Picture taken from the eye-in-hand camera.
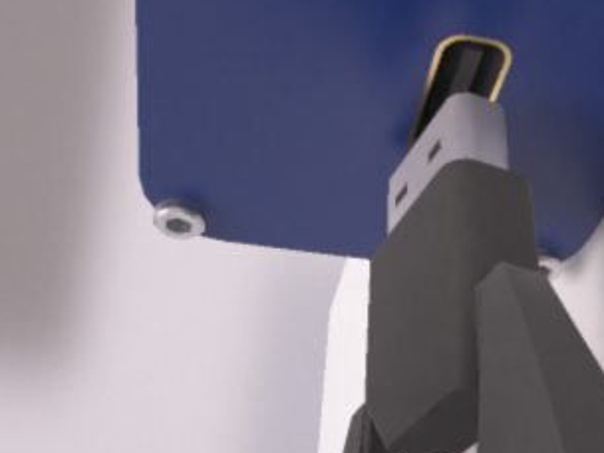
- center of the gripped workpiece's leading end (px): [443, 148]
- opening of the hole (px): [456, 103]
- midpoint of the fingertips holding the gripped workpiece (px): [436, 347]
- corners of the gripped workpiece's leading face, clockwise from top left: [455, 86], [511, 105], [433, 202], [383, 186]
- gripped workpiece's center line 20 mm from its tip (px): [447, 294]
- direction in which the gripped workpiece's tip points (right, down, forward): [-0.01, -0.77, 0.64]
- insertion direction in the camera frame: [-0.01, -0.77, 0.64]
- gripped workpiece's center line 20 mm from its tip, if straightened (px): [447, 294]
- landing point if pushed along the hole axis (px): [443, 126]

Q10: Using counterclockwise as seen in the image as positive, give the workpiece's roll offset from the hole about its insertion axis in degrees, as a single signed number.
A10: -13

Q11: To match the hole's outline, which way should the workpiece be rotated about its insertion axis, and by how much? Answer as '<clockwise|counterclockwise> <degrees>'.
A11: counterclockwise 13

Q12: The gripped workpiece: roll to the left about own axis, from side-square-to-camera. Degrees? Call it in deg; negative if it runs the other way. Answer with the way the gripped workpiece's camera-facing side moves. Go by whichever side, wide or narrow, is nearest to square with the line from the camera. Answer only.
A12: -28

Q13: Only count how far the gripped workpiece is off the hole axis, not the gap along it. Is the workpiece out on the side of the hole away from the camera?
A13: Yes

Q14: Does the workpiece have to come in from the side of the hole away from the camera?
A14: Yes

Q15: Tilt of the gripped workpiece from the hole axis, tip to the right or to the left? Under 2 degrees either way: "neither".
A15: neither
